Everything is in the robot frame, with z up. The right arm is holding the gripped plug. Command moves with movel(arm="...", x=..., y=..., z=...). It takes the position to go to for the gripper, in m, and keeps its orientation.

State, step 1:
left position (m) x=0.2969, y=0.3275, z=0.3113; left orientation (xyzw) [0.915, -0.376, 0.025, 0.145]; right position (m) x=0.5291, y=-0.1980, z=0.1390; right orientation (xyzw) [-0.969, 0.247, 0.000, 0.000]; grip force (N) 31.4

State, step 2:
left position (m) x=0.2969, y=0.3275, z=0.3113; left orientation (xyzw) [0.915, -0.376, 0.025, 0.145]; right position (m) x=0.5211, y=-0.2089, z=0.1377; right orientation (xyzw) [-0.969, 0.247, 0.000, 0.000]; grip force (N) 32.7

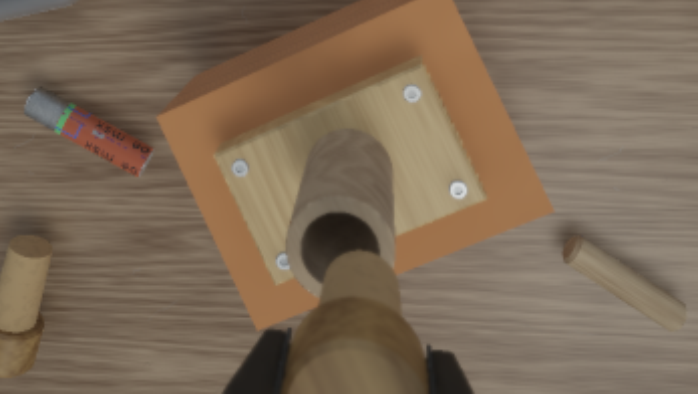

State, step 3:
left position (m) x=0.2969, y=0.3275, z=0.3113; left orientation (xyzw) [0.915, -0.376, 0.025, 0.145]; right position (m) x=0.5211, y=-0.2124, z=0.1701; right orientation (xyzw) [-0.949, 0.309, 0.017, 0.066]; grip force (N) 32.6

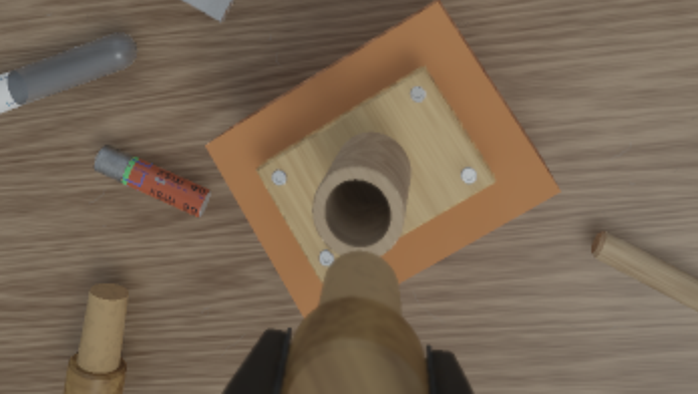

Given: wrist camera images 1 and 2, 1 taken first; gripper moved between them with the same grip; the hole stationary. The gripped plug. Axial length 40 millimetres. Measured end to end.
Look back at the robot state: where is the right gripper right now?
x=0.5211, y=-0.2124, z=0.1701
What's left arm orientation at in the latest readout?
[0.915, -0.376, 0.025, 0.145]
